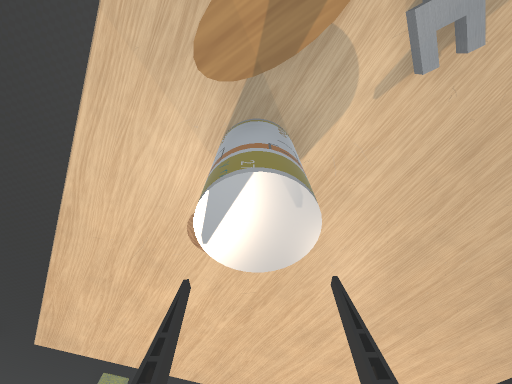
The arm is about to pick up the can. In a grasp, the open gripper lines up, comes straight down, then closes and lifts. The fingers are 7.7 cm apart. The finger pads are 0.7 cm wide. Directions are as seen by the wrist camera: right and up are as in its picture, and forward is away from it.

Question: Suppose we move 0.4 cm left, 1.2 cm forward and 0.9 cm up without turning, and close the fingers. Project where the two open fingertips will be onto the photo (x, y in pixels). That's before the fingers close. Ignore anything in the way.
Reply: (189, 259) and (318, 257)

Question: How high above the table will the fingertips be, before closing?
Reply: 11.6 cm

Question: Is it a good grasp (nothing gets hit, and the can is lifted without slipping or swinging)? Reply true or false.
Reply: false

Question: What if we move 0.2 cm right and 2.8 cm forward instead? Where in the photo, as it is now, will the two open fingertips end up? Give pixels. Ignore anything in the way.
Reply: (204, 266) and (320, 264)

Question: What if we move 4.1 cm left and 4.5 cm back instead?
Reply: (38, 333) and (256, 329)
